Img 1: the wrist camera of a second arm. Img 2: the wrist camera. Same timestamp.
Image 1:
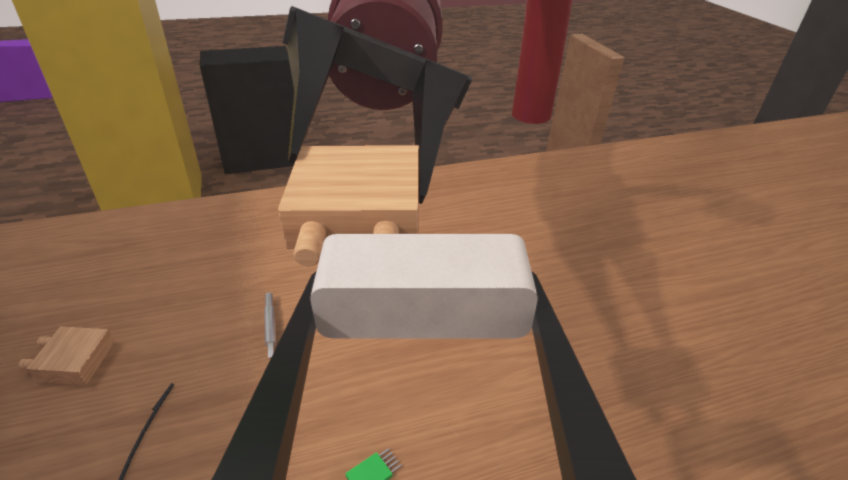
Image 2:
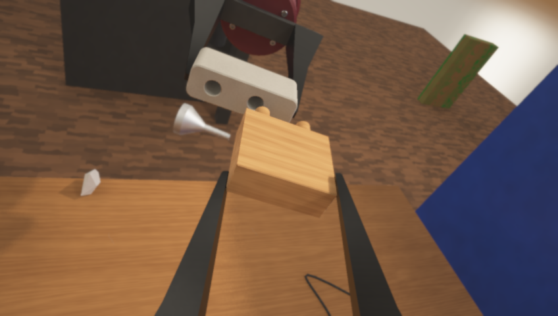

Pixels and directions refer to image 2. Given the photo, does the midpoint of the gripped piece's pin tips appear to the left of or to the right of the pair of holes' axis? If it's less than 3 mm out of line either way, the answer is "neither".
right
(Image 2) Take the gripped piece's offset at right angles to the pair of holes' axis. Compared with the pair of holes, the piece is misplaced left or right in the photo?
Right
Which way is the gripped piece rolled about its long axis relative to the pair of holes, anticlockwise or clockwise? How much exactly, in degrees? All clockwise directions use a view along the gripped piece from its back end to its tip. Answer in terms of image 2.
0°
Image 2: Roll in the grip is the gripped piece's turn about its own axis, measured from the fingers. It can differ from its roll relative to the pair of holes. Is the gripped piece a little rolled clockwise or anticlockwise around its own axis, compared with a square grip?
clockwise
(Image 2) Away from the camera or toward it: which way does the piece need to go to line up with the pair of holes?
toward
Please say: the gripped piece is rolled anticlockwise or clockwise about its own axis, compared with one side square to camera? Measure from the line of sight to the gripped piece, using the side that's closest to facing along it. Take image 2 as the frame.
clockwise
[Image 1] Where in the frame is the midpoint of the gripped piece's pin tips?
(345, 257)
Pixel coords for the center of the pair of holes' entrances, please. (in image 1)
(438, 258)
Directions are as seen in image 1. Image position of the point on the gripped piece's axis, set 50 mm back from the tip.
(361, 166)
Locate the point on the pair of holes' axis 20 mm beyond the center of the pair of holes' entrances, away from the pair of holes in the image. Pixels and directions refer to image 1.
(437, 215)
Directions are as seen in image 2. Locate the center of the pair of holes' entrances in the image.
(234, 96)
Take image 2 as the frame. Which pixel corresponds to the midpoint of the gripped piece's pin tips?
(282, 119)
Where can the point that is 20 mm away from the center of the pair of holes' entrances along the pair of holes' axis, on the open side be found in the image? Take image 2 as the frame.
(229, 118)
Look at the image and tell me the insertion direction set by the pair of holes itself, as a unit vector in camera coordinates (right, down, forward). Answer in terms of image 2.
[0.02, -0.64, 0.76]
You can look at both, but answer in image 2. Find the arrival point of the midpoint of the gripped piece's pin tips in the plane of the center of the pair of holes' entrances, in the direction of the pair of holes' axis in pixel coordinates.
(282, 116)
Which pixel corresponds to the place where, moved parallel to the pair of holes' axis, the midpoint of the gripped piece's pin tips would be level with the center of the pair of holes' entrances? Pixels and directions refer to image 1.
(344, 263)
